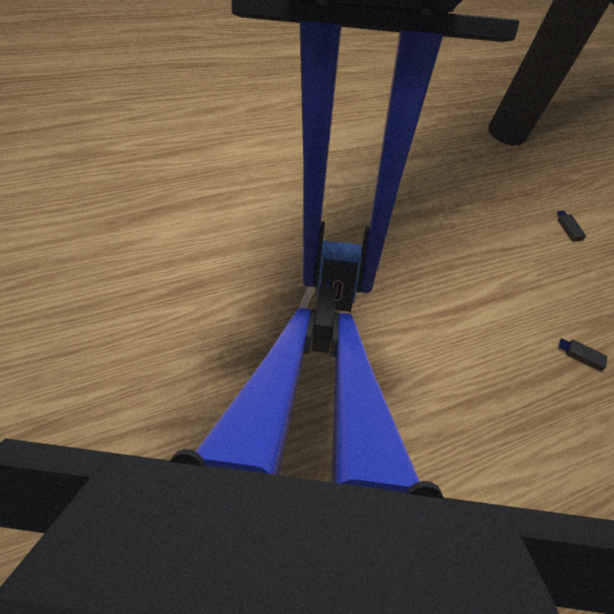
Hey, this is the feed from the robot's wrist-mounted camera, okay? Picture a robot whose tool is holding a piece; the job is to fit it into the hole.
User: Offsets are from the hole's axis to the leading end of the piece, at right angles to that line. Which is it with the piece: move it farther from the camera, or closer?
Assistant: Move it farther from the camera, 4 mm.
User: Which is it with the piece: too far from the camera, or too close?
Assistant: Too close to the camera, 4 mm.
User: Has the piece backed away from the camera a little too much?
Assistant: No
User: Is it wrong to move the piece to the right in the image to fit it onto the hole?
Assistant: No
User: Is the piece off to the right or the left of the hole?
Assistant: It's off to the left.
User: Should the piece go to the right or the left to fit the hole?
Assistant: It should go to the right.
